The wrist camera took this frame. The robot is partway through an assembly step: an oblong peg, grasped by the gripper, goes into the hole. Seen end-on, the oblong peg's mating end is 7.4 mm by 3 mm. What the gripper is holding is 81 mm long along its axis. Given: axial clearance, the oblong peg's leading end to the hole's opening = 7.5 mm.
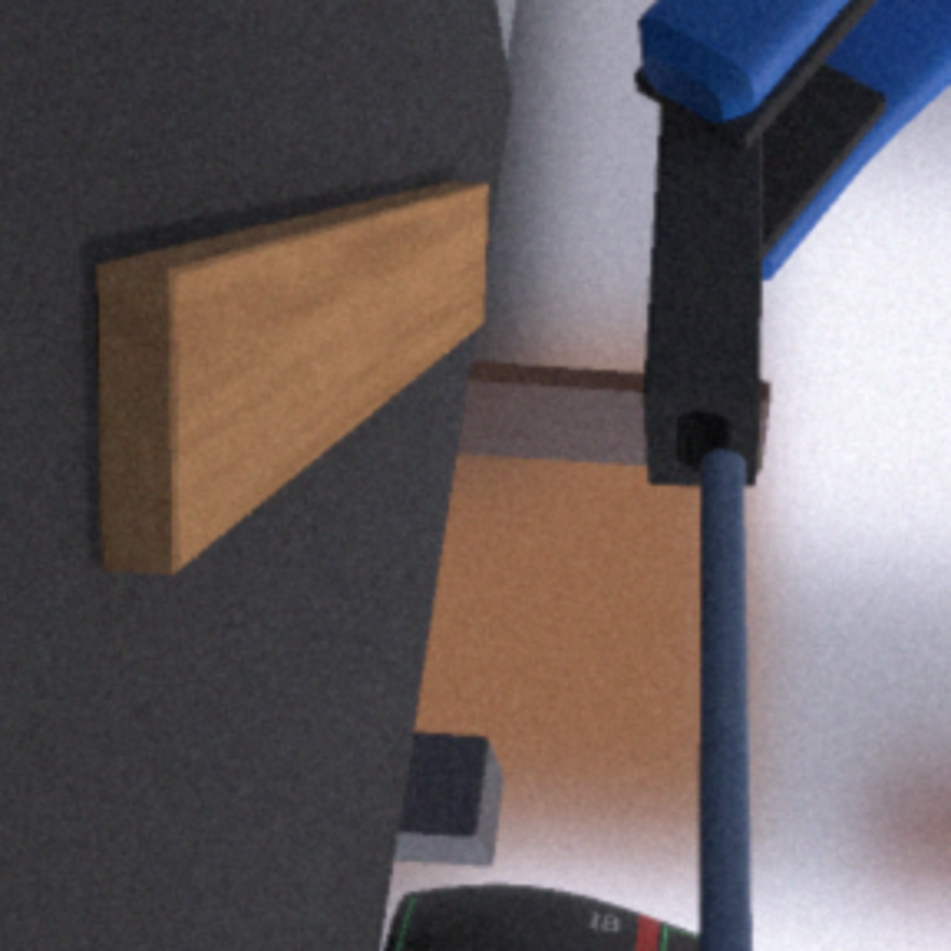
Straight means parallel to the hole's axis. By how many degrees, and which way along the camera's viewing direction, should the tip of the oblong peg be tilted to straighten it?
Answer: 4° toward the camera
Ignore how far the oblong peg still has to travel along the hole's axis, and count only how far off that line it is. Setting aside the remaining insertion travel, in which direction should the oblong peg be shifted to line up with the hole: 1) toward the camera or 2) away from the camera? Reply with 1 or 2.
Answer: 2
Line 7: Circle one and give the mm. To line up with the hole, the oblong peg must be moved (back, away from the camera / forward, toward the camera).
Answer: Back, away from the camera, 7 mm
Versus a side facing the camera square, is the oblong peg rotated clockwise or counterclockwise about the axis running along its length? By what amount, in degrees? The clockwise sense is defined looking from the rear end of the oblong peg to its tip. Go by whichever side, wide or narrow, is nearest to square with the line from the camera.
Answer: 0 deg
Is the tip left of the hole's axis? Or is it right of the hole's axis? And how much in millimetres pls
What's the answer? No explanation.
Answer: 2 mm right
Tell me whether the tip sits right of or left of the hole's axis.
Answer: right
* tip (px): (722, 479)
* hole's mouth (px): (702, 443)
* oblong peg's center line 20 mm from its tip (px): (724, 748)
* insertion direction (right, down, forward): [0.01, -0.84, 0.54]
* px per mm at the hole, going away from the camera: 7.0
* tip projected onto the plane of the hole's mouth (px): (724, 390)
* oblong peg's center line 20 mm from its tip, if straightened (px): (716, 757)
